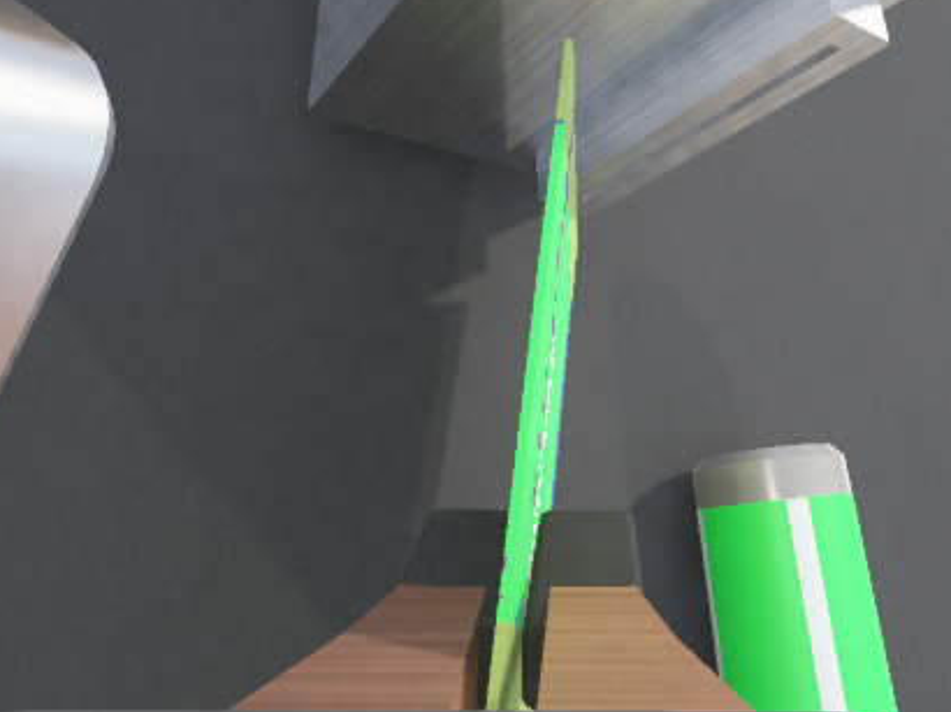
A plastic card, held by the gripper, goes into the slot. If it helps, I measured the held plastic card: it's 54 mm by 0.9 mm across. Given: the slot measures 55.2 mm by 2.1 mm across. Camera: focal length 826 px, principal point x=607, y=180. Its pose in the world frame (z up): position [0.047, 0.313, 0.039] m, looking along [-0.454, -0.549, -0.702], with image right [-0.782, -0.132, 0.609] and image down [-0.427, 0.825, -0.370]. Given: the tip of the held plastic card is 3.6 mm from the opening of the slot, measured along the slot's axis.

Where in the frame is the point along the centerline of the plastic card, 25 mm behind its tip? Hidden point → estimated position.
x=555, y=325
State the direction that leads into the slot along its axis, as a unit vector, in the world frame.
[0.24, -0.97, 0.00]
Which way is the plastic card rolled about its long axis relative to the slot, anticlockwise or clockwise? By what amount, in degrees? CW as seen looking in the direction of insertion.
36° anticlockwise
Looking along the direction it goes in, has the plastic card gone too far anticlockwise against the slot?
Yes
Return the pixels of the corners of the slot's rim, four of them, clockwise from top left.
x=573, y=200, x=828, y=45, x=839, y=50, x=583, y=203
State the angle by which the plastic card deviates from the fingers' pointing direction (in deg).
58
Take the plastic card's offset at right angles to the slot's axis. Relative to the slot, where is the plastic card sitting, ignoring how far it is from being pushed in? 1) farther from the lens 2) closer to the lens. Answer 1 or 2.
2
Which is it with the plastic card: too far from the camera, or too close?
Too close to the camera, 2 mm.
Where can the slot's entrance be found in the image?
x=686, y=137
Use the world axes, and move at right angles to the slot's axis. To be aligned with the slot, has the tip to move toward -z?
No
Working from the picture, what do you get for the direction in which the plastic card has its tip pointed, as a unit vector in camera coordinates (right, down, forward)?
[0.07, -0.86, 0.51]
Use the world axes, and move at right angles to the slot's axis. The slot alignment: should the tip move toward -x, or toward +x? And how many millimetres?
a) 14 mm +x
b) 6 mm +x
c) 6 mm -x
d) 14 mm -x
d
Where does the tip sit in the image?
x=572, y=160
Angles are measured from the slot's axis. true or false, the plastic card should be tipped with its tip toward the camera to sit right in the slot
true
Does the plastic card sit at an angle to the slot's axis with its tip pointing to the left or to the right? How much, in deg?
7° right
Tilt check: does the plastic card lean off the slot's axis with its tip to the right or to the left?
Right
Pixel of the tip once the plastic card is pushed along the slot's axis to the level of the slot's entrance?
x=571, y=139
